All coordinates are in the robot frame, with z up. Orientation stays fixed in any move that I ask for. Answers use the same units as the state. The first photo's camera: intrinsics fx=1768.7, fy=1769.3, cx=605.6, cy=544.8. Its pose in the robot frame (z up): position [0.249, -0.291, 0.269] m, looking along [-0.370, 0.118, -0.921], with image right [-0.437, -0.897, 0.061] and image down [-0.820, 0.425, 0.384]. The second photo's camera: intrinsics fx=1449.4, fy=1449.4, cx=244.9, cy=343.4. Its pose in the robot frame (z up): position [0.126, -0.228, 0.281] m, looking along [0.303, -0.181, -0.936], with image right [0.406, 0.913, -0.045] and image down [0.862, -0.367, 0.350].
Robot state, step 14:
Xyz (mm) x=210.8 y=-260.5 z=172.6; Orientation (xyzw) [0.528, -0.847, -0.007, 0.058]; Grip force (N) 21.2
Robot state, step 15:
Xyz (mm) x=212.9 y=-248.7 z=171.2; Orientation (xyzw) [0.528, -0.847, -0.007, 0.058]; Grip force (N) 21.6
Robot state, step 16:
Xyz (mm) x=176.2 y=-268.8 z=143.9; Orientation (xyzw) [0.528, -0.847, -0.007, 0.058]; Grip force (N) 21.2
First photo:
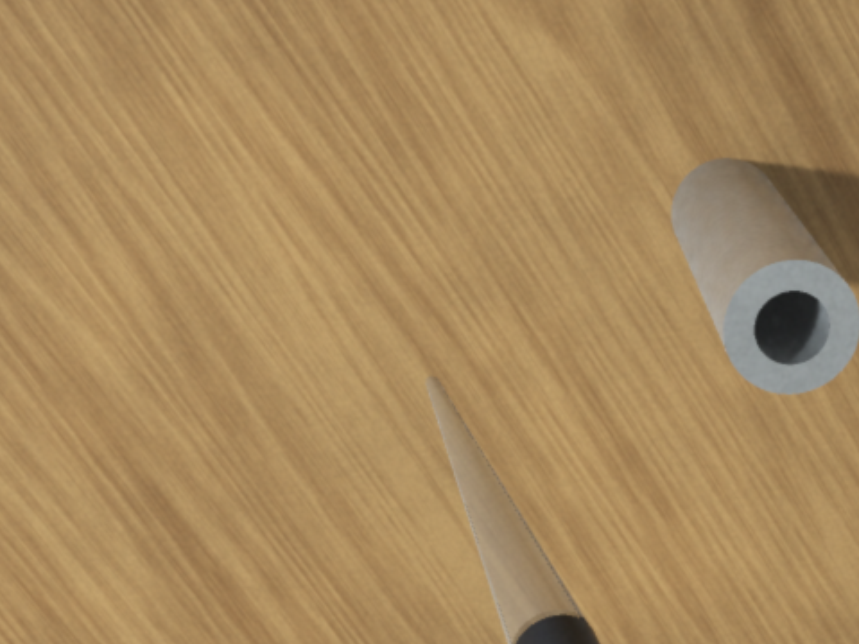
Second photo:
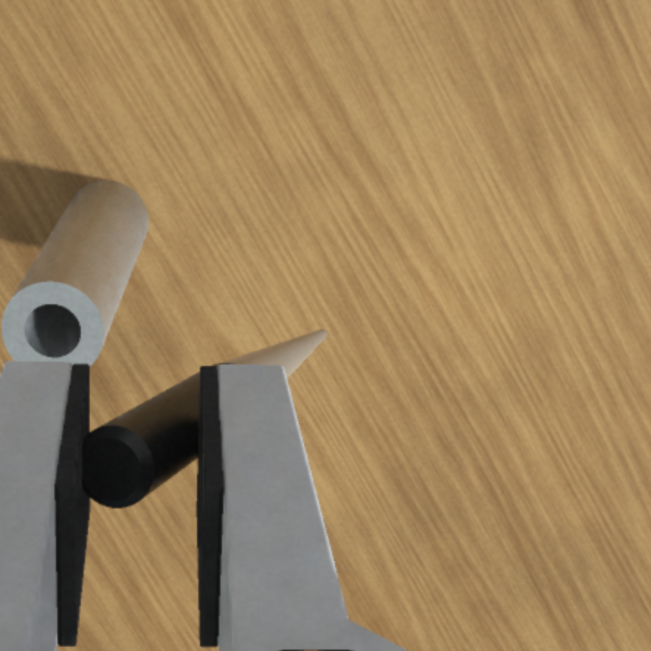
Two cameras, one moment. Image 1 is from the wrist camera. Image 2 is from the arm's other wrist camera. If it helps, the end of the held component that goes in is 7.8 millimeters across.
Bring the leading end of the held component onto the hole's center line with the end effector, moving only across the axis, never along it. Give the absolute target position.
x=161.0 y=-309.0 z=143.9
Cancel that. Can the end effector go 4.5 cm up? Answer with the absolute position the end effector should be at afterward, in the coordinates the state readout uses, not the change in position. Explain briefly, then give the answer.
Now at x=176.2 y=-268.8 z=143.9
Move by x=0.0 y=0.0 z=45.0
x: 176.2 + 0.0 = 176.2
y: -268.8 + 0.0 = -268.8
z: 143.9 + 45.0 = 188.9
=> x=176.2 y=-268.8 z=188.9
